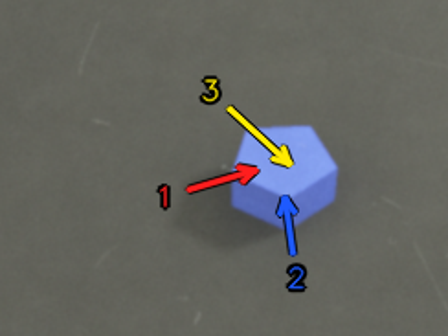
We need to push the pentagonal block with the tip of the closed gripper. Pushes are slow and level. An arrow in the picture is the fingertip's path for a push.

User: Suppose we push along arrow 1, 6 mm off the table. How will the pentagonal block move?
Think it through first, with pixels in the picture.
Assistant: The push goes from (189, 189) to (254, 170).
In the picture, it goes mostly right.
The center of mass is at (282, 174). Projected to the push's height, it's at (281, 183).
The push's line passes above the center of mass.
Pushing right, above the center of mass, turns it clockwise.
Answer: It slides, and turns clockwise by about 20° (seen from above).
